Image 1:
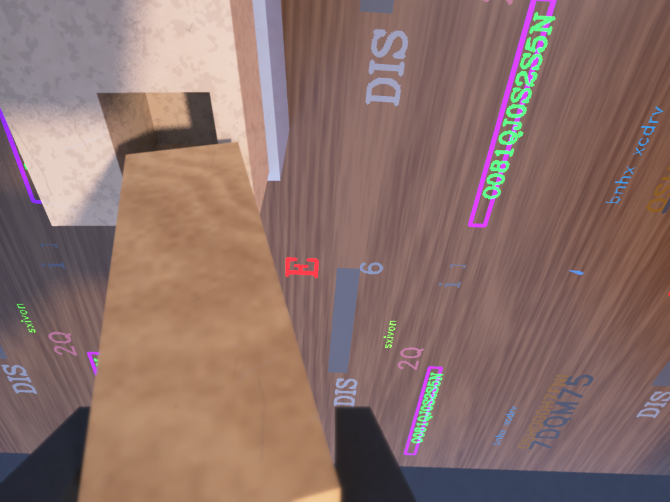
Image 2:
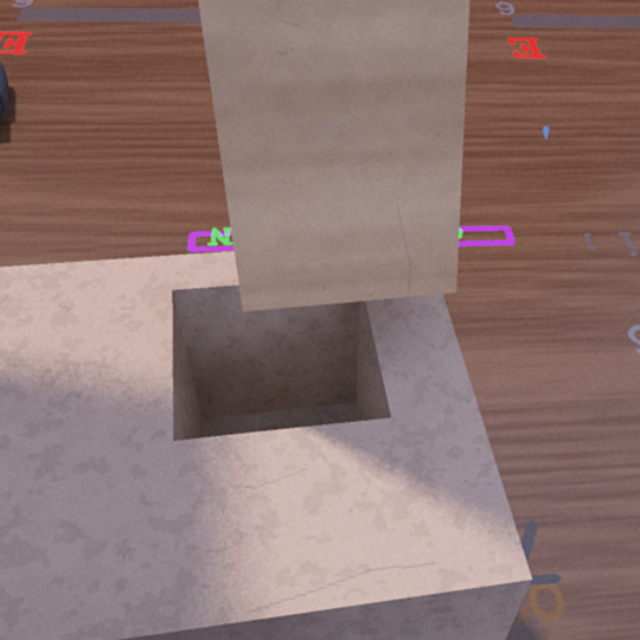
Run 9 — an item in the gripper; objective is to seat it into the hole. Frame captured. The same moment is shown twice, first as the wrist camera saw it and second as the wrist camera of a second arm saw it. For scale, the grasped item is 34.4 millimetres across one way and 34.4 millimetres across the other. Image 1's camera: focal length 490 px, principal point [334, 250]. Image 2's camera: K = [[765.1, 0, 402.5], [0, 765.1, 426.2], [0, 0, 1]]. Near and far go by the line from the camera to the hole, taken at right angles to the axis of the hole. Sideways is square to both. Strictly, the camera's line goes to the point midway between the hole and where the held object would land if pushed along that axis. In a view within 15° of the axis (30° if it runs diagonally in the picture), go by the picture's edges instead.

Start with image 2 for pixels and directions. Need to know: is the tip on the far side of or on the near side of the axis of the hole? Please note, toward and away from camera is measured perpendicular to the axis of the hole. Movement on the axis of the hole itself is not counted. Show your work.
Image 2: tip at [338, 256], hole at [275, 350]
Image 1: tip at [192, 195], hole at [165, 144]
Let g be the gap along the axis, d the offset away from image 2's camera, and s the offset to the right in image 2
s ≈ 12.0 mm
In image 2 it looks 15.6 mm out along the axis: 0.69 g + 0.73 d - 0.05 s = 15.6
In image 1 it looks 9.6 mm out along the axis: 0.52 g - 0.48 d + 0.71 s = 9.6
Solving: g = 12.0 mm, d = 10.8 mm
Final answer: far side
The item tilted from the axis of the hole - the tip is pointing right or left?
right
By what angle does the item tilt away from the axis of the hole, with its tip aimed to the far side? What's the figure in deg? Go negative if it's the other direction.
-16
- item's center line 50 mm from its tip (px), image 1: [202, 289]
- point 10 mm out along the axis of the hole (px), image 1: [156, 158]
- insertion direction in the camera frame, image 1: [0.00, -0.61, 0.79]
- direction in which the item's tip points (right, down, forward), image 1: [-0.27, -0.58, 0.77]
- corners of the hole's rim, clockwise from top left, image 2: [172, 289], [359, 275], [391, 417], [173, 441]
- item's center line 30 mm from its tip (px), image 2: [328, 75]
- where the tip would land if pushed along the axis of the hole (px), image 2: [338, 306]
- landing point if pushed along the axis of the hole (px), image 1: [200, 177]
